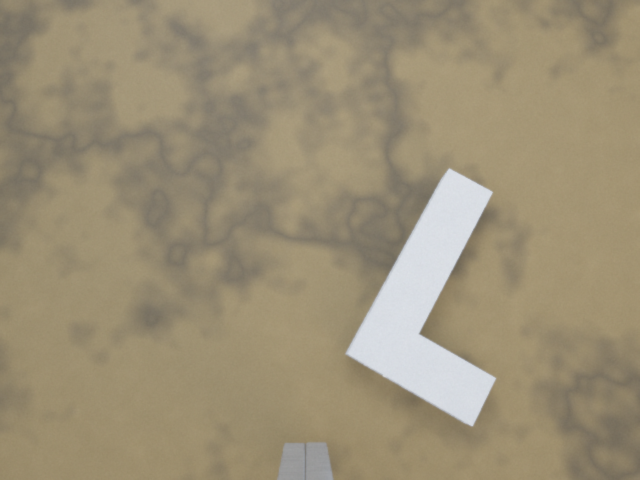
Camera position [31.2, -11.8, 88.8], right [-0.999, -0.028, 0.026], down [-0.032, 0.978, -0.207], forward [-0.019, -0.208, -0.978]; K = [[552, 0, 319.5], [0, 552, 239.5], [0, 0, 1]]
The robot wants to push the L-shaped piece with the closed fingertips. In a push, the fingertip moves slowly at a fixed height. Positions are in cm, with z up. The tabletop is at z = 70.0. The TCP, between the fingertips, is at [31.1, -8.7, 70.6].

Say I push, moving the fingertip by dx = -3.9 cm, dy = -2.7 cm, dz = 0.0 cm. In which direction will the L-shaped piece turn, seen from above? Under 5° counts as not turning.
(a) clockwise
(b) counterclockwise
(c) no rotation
b

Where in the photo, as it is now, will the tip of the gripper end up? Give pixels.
[429, 373]
